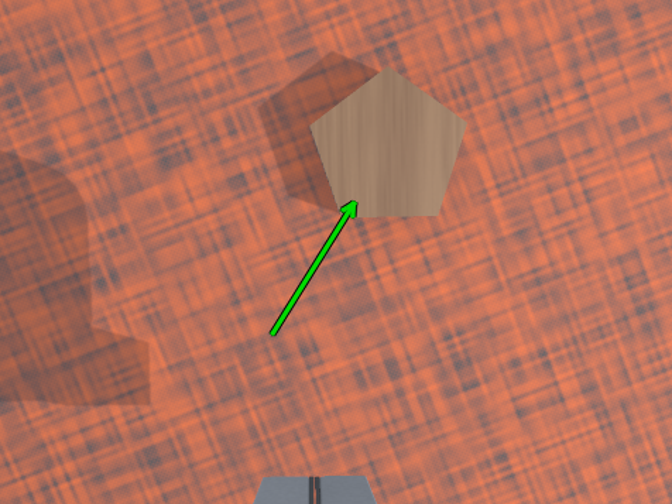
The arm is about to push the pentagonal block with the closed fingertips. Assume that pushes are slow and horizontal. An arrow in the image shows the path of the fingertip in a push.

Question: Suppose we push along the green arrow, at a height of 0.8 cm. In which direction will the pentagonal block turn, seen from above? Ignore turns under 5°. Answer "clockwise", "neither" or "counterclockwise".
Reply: neither

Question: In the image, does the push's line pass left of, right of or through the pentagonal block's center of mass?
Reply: Through it

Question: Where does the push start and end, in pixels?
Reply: From [272, 333] to [353, 203]
